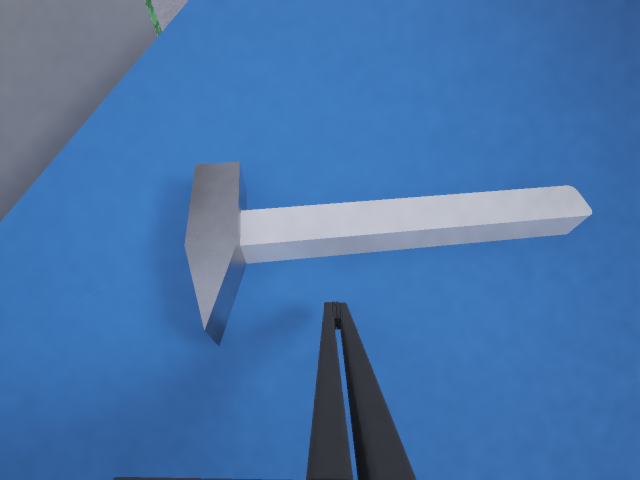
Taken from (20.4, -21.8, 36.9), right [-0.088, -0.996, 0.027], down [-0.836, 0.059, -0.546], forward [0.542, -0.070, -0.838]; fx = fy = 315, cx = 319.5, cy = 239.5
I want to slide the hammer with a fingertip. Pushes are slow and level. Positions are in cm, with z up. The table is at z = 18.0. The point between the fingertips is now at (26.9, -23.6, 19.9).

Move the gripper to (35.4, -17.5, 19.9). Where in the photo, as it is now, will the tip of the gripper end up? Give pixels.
(235, 197)

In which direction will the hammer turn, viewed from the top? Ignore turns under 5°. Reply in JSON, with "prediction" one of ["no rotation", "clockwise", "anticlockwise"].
{"prediction": "anticlockwise"}
